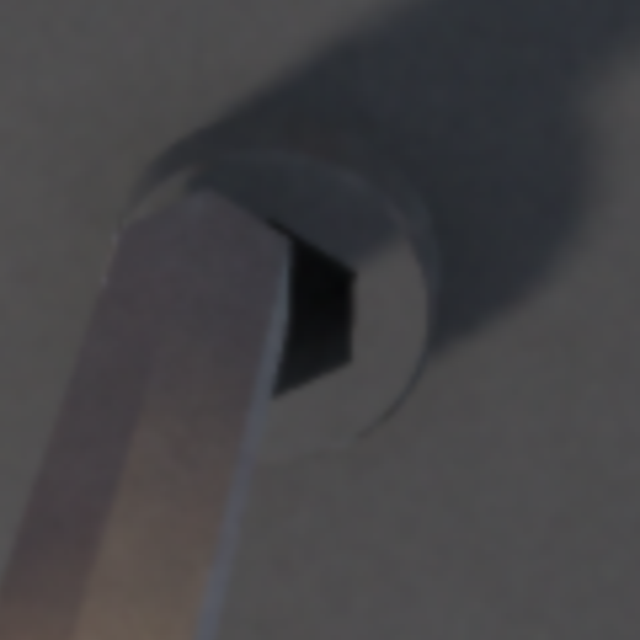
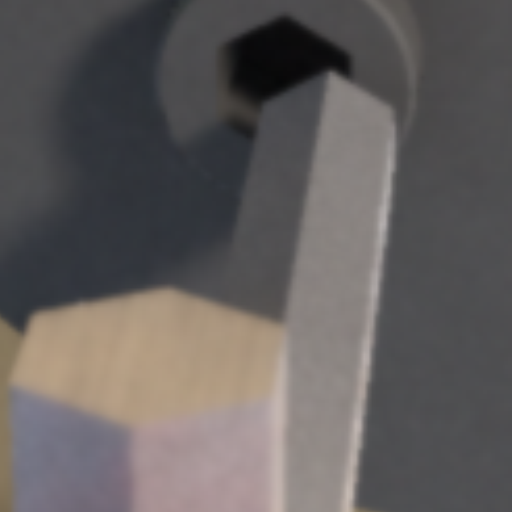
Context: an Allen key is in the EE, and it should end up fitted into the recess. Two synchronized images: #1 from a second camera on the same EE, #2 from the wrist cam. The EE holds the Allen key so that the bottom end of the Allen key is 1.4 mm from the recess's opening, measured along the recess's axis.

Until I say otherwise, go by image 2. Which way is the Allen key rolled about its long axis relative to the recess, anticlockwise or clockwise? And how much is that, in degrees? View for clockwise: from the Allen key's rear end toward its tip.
0°
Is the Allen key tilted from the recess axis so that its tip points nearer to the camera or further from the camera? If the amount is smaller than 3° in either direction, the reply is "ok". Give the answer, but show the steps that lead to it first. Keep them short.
If it were straight, the Allen key would be seen about 24° from end-on
It's seen about 24° from end-on
Its rear end leans 24 - 24 = 0°
Answer: ok
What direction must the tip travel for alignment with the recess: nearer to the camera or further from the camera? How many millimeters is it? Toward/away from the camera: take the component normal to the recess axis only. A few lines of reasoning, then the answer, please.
Image 2: tip at (328,137), recess at (284,87)
Image 1: tip at (206,274), recess at (267,312)
Let g be the gap along the axis, d the offset away from image 2's camera, and s the offset to the right in image 2
s ≈ 3.2 mm
In image 2 it looks 1.9 mm out along the axis: 0.4 g + 0.92 d - 0.02 s = 1.9
In image 1 it looks -1.2 mm out along the axis: 0.4 g - 0.91 d - 0.12 s = -1.2
Solving: g = 1.4 mm, d = 1.5 mm
Answer: 1.5 mm nearer
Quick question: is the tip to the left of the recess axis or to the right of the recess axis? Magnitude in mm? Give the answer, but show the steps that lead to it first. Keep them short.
Tip at (328,137), recess at (284,87)
Gap along the axis ≈ 1.4 mm
Pushed straight in, it lands at (331,127)
Its miss has a component of 56.0 px to the right
Scale that way ≈ 17.6 px/mm
Offset = 56.0 / 17.6 = 3.2 mm
Answer: 3.2 mm right
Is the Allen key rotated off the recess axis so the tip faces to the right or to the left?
left
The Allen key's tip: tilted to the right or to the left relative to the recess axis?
left
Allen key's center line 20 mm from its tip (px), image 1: (149,470)
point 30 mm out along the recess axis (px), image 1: (217,627)
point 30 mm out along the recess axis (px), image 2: (212,328)
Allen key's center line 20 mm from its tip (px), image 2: (301,295)
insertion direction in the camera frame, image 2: [0.07, -0.50, 0.86]
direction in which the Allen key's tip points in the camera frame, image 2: [0.03, -0.50, 0.86]
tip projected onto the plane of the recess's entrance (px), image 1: (208,261)
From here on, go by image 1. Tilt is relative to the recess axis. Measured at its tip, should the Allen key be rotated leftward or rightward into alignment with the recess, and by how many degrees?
Leftward, 2°
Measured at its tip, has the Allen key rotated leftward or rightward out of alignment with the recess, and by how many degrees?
Rightward, 2°
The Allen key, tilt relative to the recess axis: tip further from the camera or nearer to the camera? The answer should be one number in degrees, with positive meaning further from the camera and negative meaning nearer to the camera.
0
